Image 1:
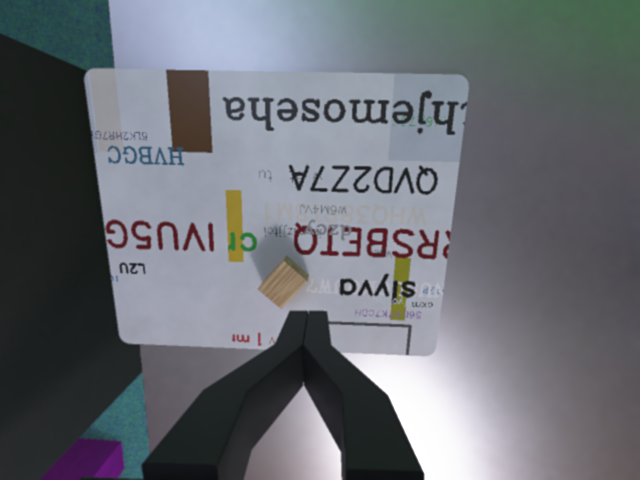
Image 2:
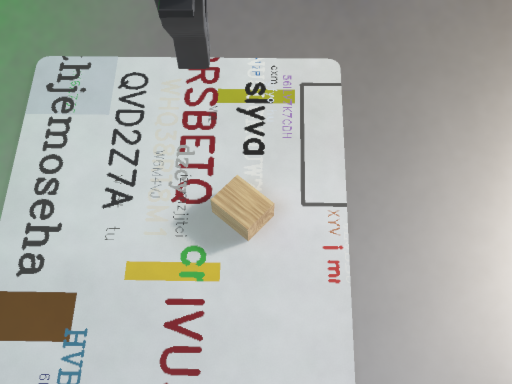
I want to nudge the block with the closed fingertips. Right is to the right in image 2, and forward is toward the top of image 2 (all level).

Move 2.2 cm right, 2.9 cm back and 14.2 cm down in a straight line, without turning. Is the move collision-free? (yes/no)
no
